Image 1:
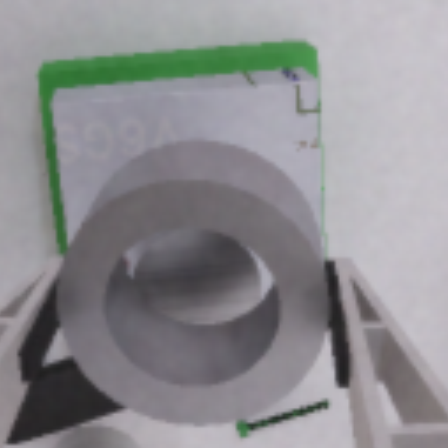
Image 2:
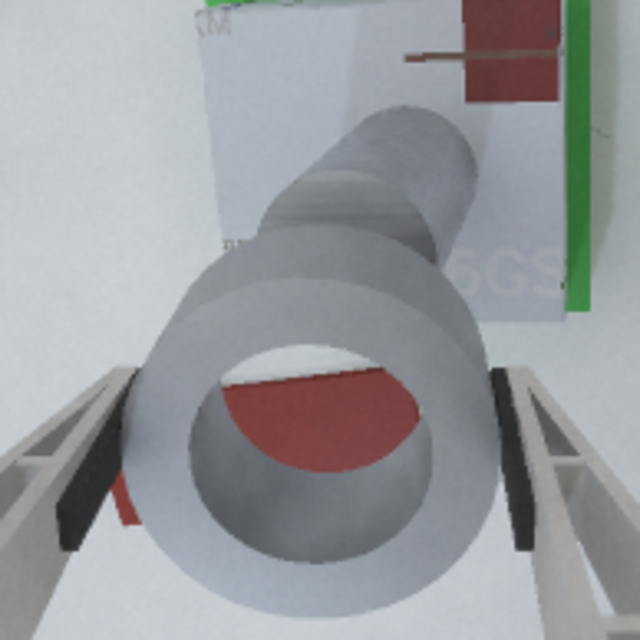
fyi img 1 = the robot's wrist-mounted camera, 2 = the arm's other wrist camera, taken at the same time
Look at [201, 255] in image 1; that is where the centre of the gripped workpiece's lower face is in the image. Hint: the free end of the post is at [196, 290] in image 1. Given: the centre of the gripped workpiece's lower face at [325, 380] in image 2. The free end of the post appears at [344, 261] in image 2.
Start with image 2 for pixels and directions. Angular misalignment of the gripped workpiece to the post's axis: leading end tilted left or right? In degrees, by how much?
Left, 9.4°
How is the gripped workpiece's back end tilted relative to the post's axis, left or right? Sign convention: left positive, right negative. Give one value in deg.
-9.4
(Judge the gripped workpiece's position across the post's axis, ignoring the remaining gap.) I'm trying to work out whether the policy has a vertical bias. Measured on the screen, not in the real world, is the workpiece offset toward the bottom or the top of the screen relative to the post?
Bottom
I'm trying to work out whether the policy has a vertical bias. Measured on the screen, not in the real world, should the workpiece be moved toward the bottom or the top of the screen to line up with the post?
Top
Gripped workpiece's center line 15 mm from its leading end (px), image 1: [194, 295]
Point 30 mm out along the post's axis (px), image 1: [215, 374]
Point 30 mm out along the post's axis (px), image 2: [277, 353]
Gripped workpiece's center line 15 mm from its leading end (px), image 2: [315, 437]
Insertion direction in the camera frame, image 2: [0.16, -0.35, 0.92]
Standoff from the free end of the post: 11.3 mm
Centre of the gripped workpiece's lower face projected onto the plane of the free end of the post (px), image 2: [346, 344]
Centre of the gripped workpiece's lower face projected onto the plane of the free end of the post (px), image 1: [195, 230]
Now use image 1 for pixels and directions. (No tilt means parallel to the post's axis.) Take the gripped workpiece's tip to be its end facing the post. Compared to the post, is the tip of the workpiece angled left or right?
Right.
